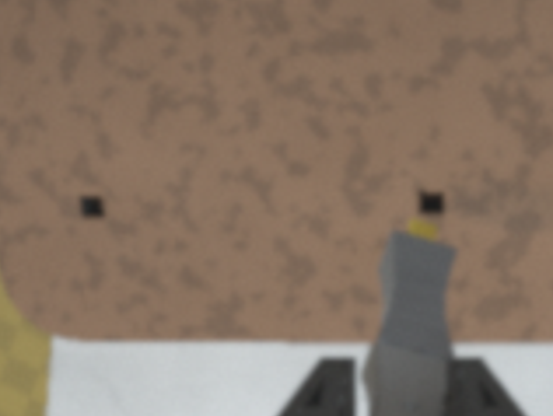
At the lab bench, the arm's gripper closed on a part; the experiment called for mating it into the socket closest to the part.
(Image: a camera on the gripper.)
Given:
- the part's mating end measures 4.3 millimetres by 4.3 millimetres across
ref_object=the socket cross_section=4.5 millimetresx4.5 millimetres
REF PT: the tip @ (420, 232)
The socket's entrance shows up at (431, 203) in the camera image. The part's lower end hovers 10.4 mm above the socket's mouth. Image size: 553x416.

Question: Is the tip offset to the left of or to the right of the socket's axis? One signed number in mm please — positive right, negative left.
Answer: -2.2

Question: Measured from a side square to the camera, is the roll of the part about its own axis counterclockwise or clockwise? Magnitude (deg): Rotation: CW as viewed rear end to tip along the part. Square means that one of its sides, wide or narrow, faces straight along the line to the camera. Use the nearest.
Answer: Unclear from this view: somewhere between 24 degrees clockwise and 12 degrees counterclockwise. I'd look again from closer, or from another side.

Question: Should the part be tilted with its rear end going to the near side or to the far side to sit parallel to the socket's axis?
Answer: Near side

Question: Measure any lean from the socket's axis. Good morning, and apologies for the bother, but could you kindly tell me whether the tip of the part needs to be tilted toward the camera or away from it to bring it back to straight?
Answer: Away

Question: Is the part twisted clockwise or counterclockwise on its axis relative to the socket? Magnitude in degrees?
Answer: Unclear from this view: somewhere between 38 degrees clockwise and 2 degrees clockwise. A closer look or another angle would help.

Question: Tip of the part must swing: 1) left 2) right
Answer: 1

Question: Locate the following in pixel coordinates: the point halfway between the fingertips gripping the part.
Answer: (401, 396)

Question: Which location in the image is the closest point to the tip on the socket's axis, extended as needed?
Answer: (433, 228)

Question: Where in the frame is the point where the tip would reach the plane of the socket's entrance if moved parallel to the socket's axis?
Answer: (418, 206)

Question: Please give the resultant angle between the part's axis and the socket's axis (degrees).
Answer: 6 degrees
